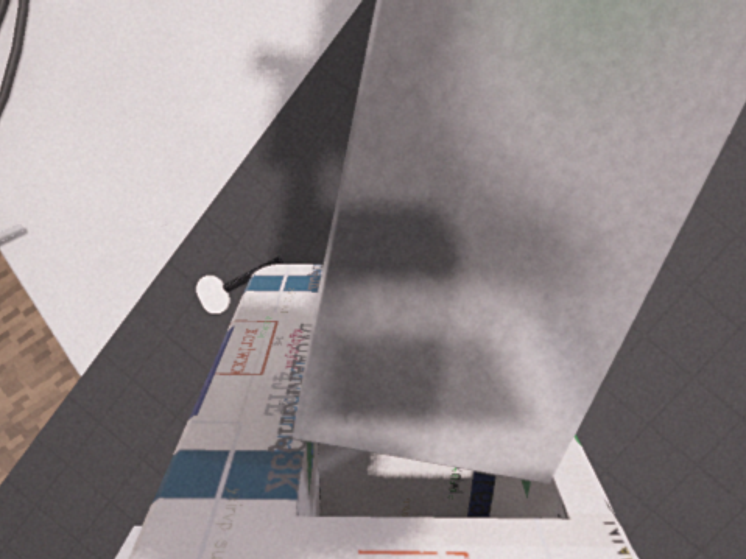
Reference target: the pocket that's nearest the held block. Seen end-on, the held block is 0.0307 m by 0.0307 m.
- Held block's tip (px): (413, 391)
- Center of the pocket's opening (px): (422, 434)
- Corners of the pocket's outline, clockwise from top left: (315, 372), (512, 375), (571, 519), (294, 516)
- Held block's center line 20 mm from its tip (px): (457, 257)
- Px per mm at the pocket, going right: 7.4
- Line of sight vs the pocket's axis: 53 degrees
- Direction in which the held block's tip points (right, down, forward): [-0.22, 0.83, 0.51]
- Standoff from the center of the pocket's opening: 4 mm
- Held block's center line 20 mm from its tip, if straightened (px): (423, 252)
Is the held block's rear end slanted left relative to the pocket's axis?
No
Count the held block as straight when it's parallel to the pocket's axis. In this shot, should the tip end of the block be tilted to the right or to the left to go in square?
It should be tilted to the right.
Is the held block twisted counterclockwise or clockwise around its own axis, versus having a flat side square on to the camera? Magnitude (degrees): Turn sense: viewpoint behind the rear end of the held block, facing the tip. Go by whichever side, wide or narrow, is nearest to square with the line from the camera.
13 degrees counterclockwise
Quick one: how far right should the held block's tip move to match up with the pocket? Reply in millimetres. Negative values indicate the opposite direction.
2
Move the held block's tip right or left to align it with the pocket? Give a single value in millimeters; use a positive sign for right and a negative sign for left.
2
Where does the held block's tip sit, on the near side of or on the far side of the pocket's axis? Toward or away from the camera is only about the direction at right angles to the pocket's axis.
Far side
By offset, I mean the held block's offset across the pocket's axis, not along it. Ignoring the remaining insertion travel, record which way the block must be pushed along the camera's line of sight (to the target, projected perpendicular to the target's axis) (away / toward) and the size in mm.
Toward, 4 mm
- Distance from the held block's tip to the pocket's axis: 4 mm
